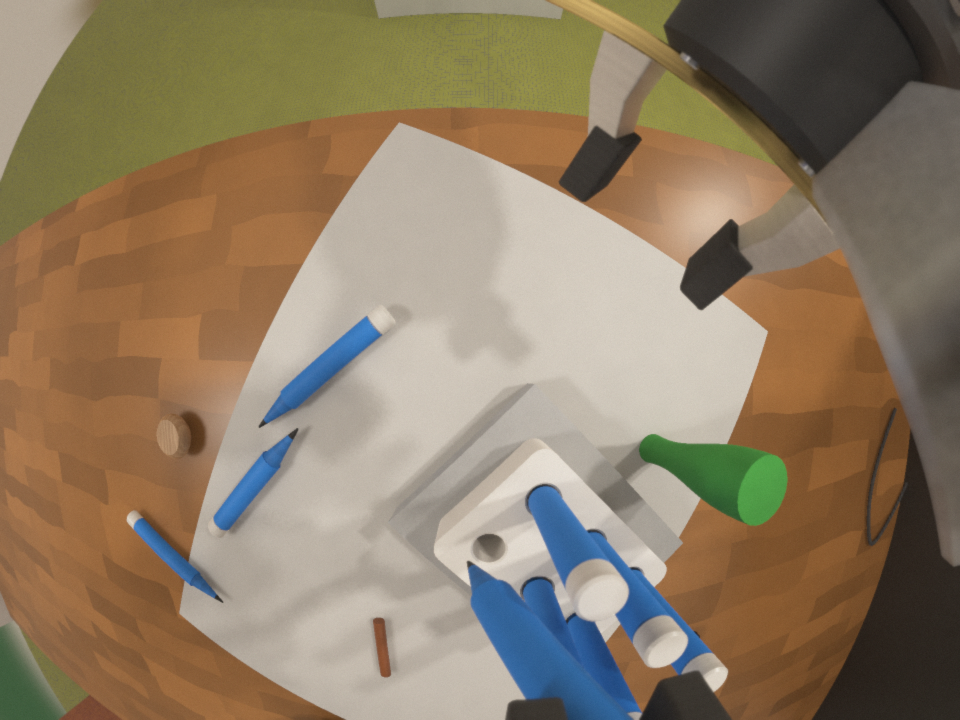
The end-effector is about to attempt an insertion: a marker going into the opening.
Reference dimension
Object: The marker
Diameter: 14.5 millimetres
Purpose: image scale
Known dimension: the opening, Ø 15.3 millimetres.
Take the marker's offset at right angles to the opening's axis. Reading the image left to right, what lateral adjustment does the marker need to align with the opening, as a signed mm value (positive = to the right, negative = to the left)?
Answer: +8.9 mm
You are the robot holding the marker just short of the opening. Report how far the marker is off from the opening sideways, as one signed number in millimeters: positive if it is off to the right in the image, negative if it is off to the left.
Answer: -8.9 mm
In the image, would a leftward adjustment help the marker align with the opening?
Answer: No
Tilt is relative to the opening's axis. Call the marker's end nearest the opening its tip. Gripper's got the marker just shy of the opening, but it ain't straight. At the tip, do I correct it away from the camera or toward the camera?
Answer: Toward
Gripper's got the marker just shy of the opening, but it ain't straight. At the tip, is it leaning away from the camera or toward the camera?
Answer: Away
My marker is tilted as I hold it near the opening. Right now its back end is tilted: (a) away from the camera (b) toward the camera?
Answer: b
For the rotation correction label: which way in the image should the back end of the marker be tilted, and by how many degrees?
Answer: Left, 16°
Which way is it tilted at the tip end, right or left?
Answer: left
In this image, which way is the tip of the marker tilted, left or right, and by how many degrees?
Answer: Left, 16 degrees
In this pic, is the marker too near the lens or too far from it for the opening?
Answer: Too near
